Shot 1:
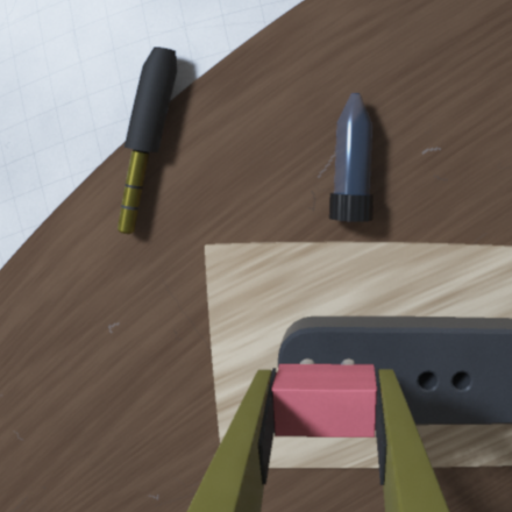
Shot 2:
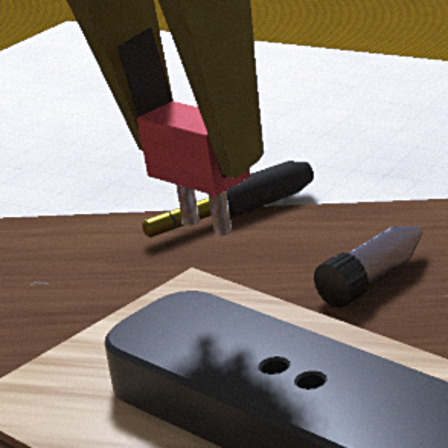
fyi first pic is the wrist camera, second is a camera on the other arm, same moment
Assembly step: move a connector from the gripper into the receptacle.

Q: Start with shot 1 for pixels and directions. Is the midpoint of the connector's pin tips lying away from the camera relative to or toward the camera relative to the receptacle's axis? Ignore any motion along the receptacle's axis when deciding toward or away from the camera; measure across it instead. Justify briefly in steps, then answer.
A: Shot 1: tip at x=328, y=366, receptacle at x=445, y=381
Shot 2: tip at x=206, y=226, receptacle at x=292, y=372
Let g be the gap along the axis, d the offset away from shot 1's camera, and s the offset to the right in shot 1
s ≈ -35.1 mm
In shot 1 it looks -18.2 mm out along the axis: 0.41 g + 0.89 d + 0.2 s = -18.2
In shot 2 it looks 40.9 mm out along the axis: 0.84 g - 0.47 d - 0.28 s = 40.9
Solving: g = 23.8 mm, d = -23.5 mm
Answer: toward
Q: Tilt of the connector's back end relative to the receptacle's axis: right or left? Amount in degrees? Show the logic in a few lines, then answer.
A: Tip at x=328, y=366
30 mm back along its center line: x=324, y=412
If it were straight, that would be at x=325, y=409
The difference has a component of 1.9 px left
At about 4.05 px/mm, that's 1.9 / 4.05 = 0.5 mm
Its back end leans asin(0.5 / 30) = 1° that way, so its tip points right
Answer: 1° left
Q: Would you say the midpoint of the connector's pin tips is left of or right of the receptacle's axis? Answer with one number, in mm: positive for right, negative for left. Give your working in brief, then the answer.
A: Tip at x=328, y=366, receptacle at x=445, y=381
Gap along the axis ≈ 23.8 mm
Pushed straight in, it lands at x=329, y=341
Its miss has a component of 103.7 px left
Scale that way ≈ 2.95 px/mm
Offset = 103.7 / 2.95 = 35.2 mm
Answer: -35.2
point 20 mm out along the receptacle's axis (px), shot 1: x=455, y=405
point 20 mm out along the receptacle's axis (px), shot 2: x=284, y=302
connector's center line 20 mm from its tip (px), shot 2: x=195, y=157
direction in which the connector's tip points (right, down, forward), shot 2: [0.07, 0.89, 0.45]
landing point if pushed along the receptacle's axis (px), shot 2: x=217, y=304
